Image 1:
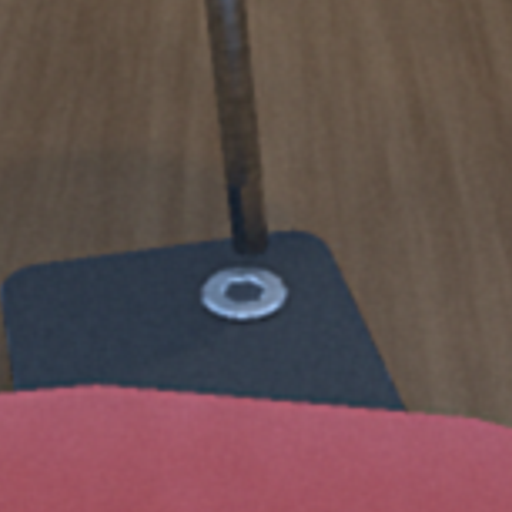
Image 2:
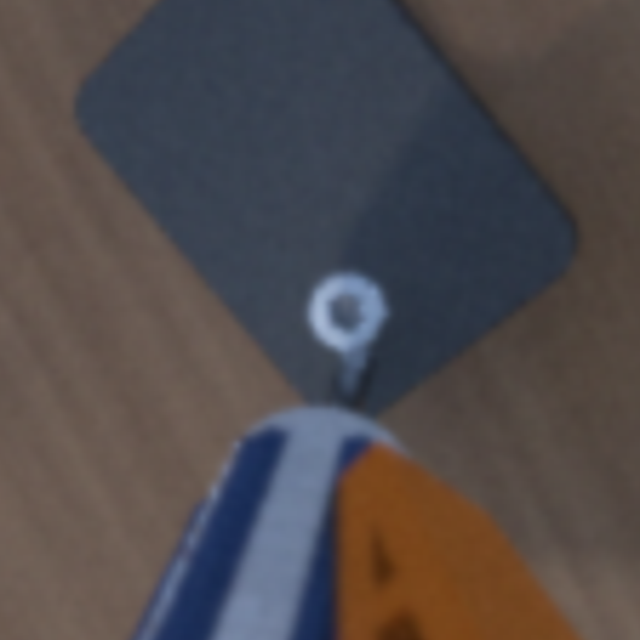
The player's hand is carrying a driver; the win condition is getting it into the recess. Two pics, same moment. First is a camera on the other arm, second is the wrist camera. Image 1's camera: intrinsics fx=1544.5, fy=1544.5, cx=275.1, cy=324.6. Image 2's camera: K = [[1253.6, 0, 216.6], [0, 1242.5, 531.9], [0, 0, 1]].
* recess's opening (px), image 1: x=243, y=289
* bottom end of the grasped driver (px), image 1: x=251, y=249
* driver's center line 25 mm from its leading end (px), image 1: x=231, y=64
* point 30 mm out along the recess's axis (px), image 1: x=238, y=74
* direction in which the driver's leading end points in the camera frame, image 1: [0.09, 0.86, 0.50]
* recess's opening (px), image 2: x=345, y=313
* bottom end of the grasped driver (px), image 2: x=357, y=359
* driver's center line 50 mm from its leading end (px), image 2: x=317, y=506
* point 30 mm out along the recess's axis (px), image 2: x=289, y=363
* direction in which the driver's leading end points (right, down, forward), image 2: [0.18, -0.42, 0.89]
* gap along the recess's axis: 1.7 mm
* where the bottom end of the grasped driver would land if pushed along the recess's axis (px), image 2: x=360, y=357
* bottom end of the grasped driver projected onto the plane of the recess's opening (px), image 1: x=251, y=260

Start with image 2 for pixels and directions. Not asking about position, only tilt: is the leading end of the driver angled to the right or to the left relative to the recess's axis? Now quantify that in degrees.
left, 7 degrees

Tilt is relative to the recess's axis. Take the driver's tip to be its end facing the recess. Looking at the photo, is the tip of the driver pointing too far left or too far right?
It's pointing too far left.

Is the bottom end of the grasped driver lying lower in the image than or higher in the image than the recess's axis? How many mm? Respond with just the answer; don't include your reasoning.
lower, 6.0 mm

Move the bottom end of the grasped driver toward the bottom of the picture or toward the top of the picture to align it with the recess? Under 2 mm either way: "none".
up

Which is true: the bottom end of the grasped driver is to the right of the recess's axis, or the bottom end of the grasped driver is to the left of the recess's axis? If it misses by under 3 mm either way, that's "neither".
neither

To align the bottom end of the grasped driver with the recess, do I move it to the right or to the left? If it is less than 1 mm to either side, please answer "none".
left

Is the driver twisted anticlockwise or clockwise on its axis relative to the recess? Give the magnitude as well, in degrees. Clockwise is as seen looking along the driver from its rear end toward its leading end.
Hard to tell from this view: somewhere between 11 degrees clockwise and 18 degrees anticlockwise. A closer look or another angle would help.

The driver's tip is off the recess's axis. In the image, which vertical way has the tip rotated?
Up

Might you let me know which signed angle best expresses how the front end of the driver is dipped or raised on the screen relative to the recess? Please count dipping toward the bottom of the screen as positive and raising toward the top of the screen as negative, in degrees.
-4°
